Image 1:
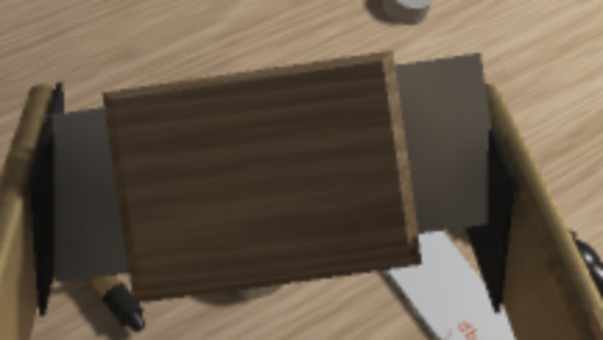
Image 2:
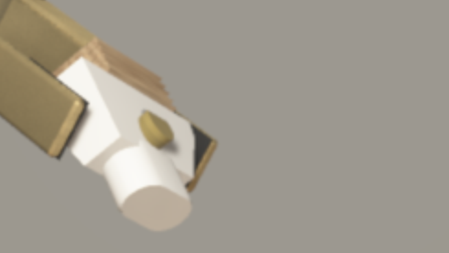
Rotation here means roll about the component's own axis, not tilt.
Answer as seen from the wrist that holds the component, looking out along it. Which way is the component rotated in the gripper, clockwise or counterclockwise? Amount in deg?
counterclockwise, 8 degrees
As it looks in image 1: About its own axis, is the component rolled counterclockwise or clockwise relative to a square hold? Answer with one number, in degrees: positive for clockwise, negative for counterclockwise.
-8
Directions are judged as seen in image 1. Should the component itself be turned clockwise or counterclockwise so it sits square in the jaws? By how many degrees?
clockwise, 8 degrees
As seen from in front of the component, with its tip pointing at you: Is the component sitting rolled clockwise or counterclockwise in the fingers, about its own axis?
clockwise
